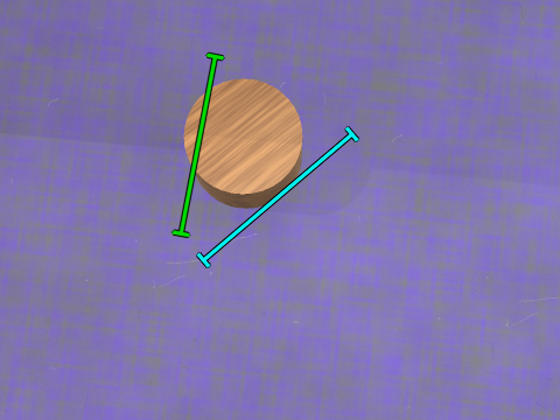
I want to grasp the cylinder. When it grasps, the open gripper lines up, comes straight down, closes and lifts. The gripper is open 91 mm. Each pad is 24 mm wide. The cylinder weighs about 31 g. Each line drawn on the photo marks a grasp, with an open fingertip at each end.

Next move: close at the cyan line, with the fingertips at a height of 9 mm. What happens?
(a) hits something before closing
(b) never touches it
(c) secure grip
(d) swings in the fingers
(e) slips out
e
